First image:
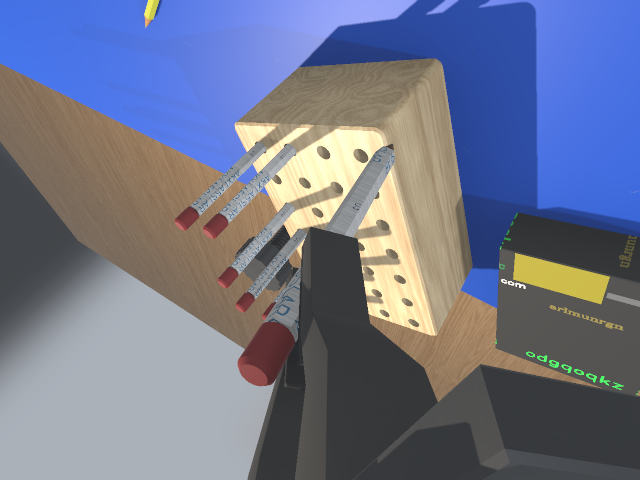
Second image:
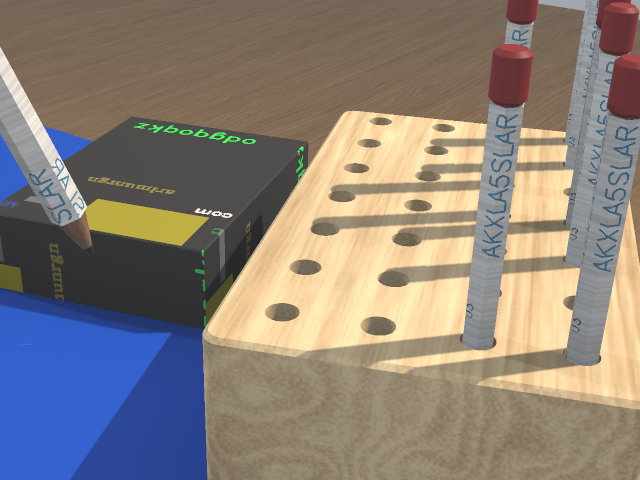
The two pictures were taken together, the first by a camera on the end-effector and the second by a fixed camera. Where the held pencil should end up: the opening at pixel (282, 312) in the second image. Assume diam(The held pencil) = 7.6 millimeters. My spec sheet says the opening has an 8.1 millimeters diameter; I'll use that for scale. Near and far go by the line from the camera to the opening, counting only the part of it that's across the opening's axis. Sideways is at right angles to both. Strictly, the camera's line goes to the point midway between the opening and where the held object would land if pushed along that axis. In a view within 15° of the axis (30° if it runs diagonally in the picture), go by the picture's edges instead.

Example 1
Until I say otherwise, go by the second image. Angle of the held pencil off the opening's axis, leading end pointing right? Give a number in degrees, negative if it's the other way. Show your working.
Leading end at (92, 255)
30 mm back along its center line: (23, 132)
If it were straight, that would be at (79, 116)
The difference has a component of 55.5 px left
At about 5.47 px/mm, that's 55.5 / 5.47 = 10.1 mm
Its rear end leans asin(10.1 / 30) = 20° that way, so its leading end points right
Final answer: 20
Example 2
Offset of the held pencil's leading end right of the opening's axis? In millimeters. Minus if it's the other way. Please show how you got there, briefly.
Leading end at (92, 255), opening at (282, 312)
Gap along the axis ≈ 21.8 mm
Pushed straight in, it lands at (100, 345)
Its miss has a component of 182.3 px left
Scale that way ≈ 4.54 px/mm
Offset = 182.3 / 4.54 = 40.2 mm
Final answer: -40.2
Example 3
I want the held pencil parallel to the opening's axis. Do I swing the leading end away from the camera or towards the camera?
Towards
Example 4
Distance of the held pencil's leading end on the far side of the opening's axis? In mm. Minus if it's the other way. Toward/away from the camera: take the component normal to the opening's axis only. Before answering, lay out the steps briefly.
The second image: leading end at (92, 255), opening at (282, 312)
The first image: leading end at (392, 144), opening at (360, 155)
Let g be the gap along the axis, d the offset away from the second image's camera, and s the offset to the right in the second image
s ≈ -40.2 mm
In the second image it looks 11.2 mm out along the axis: 0.85 g + 0.52 d + 0.06 s = 11.2
In the first image it looks 6.1 mm across the axis (right is positive): 0.92 d - 0.38 s = 6.1
Solving: g = 22.1 mm, d = -10.0 mm
Final answer: -10.0
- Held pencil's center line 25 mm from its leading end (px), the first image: (374, 174)
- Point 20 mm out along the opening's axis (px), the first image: (338, 182)
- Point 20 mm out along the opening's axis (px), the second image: (282, 234)
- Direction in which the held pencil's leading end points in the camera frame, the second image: [0.30, 0.78, 0.56]
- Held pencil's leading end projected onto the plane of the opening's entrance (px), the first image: (417, 112)
